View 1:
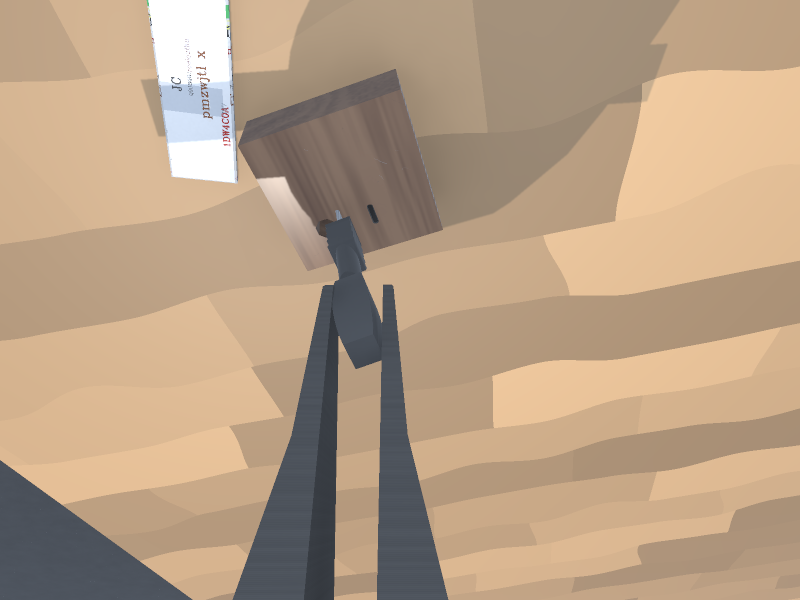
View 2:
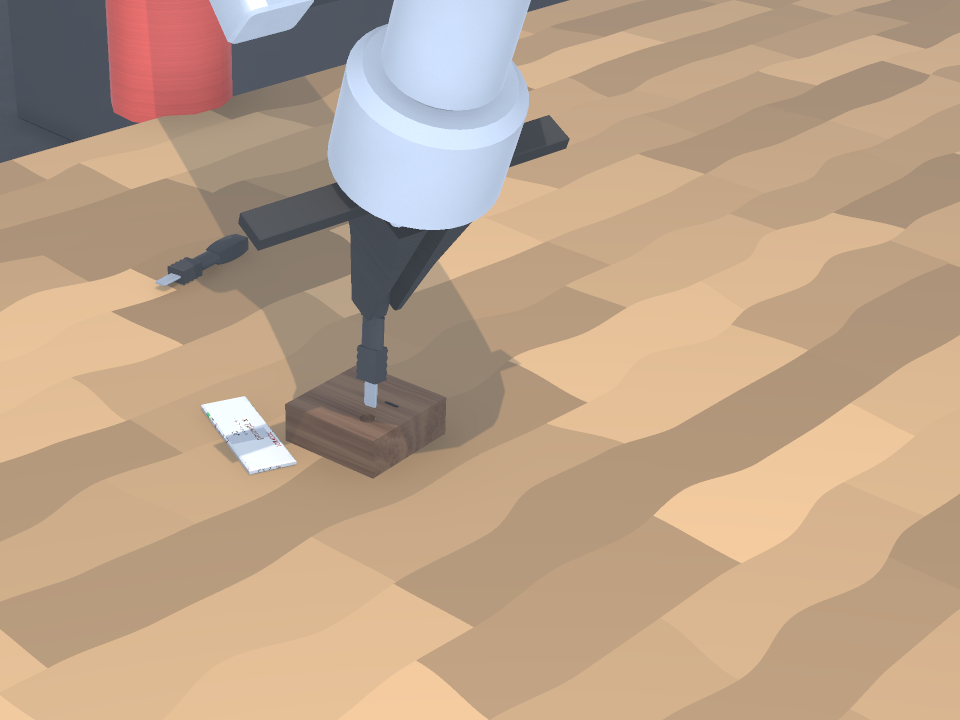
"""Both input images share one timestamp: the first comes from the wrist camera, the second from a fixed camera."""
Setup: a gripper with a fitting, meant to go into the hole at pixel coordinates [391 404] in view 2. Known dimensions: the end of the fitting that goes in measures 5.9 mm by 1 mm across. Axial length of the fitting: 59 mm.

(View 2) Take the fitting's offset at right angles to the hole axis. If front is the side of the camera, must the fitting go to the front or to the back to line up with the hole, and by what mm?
To the back, 5 mm.

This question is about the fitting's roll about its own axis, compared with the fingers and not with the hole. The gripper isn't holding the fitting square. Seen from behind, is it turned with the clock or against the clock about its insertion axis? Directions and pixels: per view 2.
It's turned against the clock.

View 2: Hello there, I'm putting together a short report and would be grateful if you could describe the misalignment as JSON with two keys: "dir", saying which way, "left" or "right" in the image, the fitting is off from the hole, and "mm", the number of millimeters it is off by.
{"dir": "left", "mm": 8}

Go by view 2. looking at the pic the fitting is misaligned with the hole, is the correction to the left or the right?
to the right

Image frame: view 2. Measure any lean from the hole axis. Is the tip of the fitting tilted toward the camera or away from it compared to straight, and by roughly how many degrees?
Toward the camera, 7°

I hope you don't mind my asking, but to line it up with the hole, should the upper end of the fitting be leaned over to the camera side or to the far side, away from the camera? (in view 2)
Camera side

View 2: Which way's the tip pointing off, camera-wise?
Toward the camera.
